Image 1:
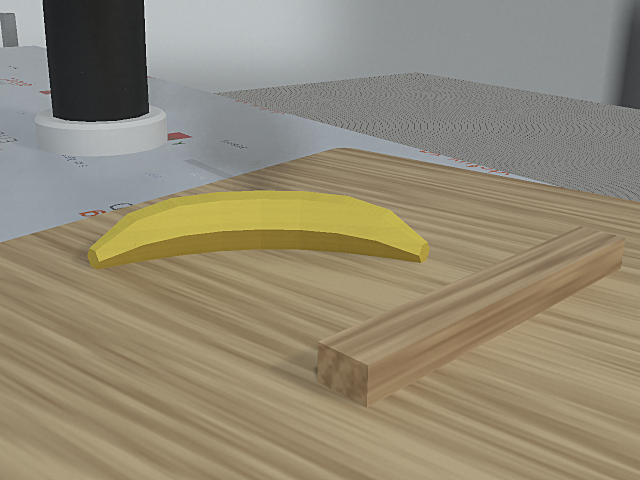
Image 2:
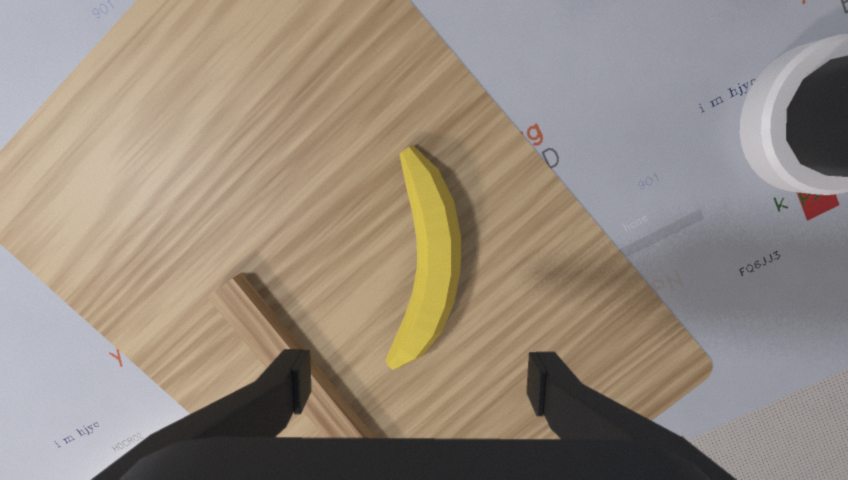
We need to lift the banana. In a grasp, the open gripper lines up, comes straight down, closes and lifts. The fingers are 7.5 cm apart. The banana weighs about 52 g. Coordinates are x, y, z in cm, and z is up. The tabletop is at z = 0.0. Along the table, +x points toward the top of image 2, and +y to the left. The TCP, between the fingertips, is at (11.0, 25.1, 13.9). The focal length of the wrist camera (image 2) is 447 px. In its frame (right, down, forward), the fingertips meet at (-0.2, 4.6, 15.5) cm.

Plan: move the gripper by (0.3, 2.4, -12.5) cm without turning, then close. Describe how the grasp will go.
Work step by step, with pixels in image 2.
Open fingertips: (320, 269) and (441, 270)
Their height above the table: 1.4 cm
Way in: a finger hits the banana at (445, 273).
Answer: A finger hits the banana on the way in.
